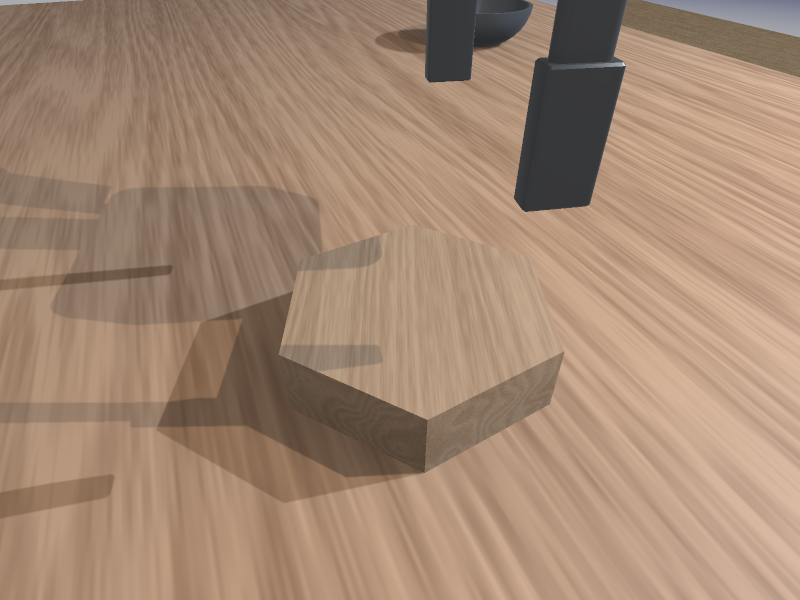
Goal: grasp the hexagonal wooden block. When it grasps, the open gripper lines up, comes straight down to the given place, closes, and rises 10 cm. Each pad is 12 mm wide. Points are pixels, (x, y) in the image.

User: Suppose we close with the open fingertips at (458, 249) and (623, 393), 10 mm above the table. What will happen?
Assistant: It slips out as the fingers close.
